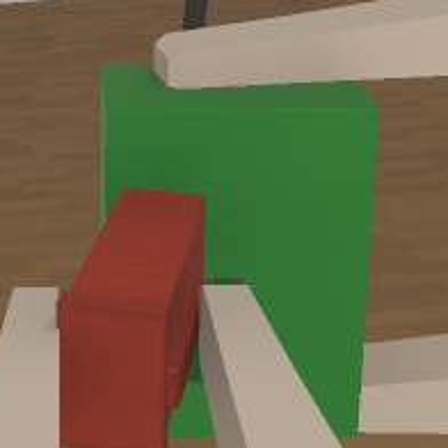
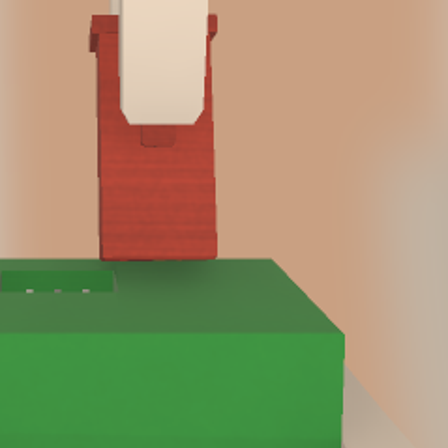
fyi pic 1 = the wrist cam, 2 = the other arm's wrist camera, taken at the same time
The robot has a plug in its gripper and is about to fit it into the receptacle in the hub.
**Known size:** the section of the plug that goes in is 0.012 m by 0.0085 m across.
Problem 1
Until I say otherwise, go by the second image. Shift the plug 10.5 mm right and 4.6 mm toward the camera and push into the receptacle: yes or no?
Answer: No. That move goes the wrong way. Tilt the plug's tail end 14.6° toward the camera, pivoting on its tip. Shift the plug 10.5 mm left and 4.6 mm toward the camera. Then push it straight in.
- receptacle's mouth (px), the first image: [199, 331]
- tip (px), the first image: [163, 243]
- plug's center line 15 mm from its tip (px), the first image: [136, 314]
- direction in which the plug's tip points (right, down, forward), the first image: [0.24, -0.27, 0.93]
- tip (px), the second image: [156, 260]
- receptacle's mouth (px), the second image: [57, 280]
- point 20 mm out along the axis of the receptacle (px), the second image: [57, 90]
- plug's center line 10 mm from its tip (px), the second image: [153, 169]
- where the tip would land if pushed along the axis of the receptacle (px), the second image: [156, 271]
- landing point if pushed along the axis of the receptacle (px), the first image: [162, 238]

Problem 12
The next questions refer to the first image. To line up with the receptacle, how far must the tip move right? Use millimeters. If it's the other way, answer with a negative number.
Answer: 1.6
